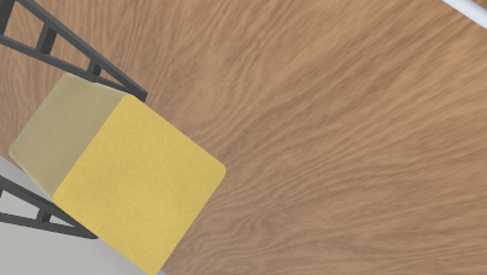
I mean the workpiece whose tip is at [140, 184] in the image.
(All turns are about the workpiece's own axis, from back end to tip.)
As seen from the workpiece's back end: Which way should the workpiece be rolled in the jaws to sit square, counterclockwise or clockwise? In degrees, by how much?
Clockwise, 18.8°

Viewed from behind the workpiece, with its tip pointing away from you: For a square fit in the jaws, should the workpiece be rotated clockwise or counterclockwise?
Clockwise

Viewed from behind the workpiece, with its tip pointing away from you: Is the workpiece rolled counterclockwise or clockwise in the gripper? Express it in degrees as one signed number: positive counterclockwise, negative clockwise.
+18.8
